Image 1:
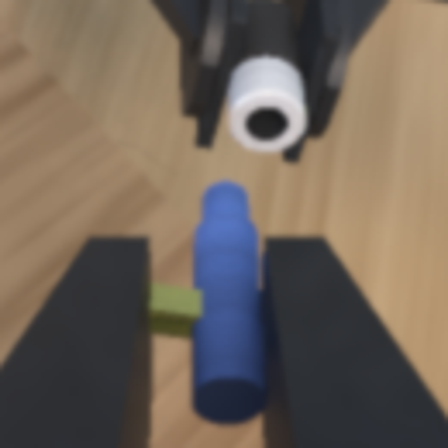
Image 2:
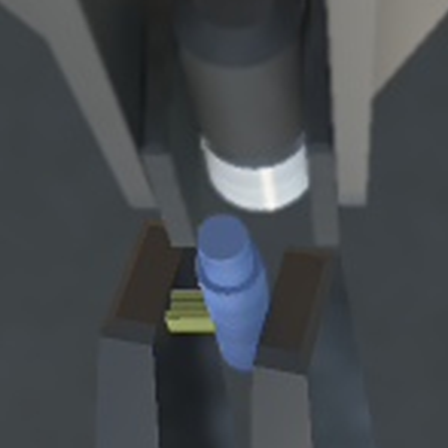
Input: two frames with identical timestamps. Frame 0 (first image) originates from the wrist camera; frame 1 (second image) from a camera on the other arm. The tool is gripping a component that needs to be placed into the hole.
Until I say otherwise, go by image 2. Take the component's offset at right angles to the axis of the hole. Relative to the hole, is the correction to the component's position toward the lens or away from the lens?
Toward the lens

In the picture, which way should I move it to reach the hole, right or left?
right

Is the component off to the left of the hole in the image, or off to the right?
It's off to the left.

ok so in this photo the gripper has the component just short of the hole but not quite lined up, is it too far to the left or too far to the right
too far to the left
